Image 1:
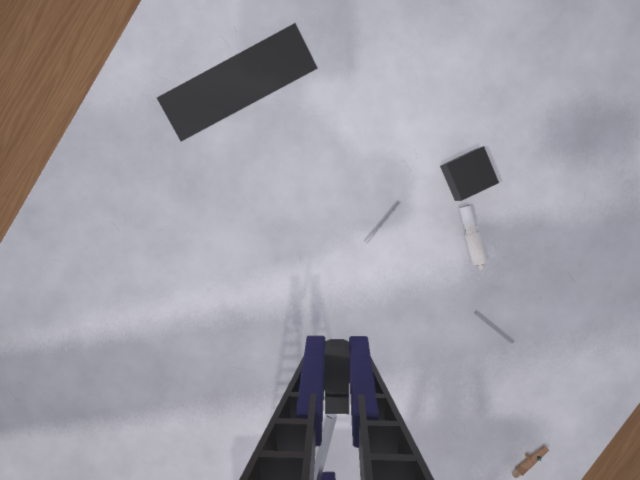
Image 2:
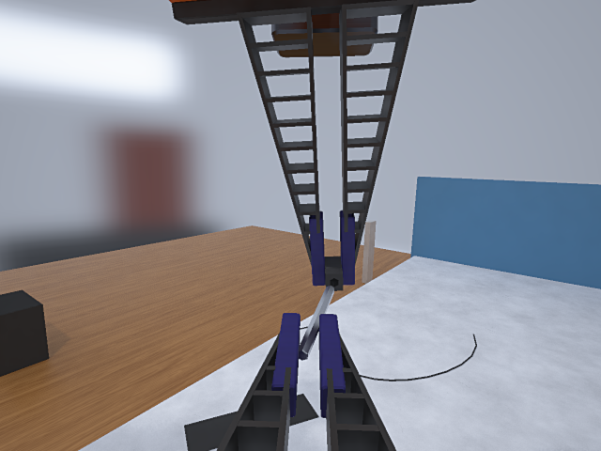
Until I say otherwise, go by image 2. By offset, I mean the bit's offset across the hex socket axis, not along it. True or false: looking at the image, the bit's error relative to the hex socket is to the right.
False
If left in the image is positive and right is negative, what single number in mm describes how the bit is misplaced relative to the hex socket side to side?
+2.1 mm
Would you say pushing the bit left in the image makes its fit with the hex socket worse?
Yes
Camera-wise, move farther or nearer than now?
Nearer
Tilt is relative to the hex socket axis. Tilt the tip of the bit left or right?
Left
